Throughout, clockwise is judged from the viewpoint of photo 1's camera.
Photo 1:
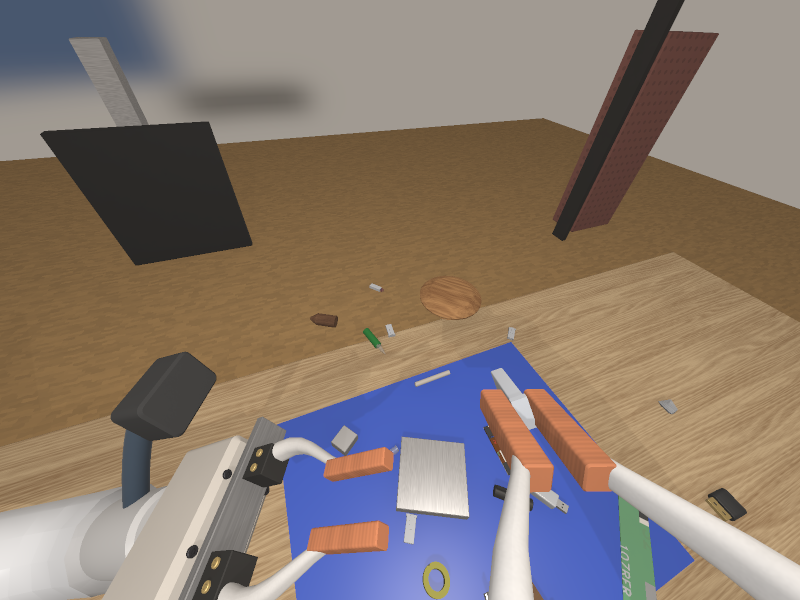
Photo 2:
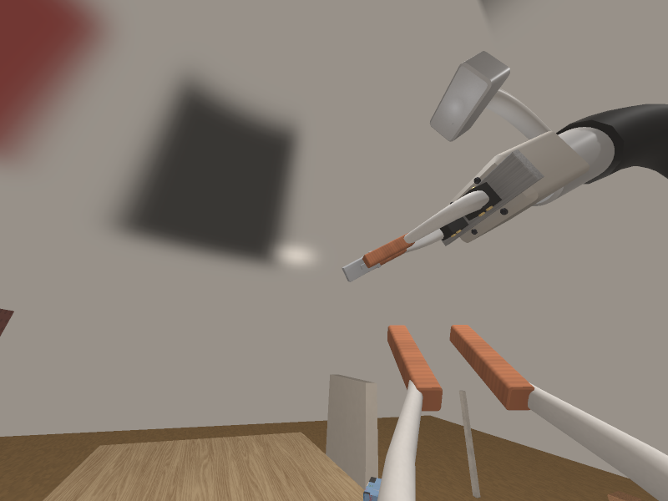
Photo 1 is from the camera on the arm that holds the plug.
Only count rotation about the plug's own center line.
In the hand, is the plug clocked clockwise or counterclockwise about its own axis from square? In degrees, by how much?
22 deg counterclockwise
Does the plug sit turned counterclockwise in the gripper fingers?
yes
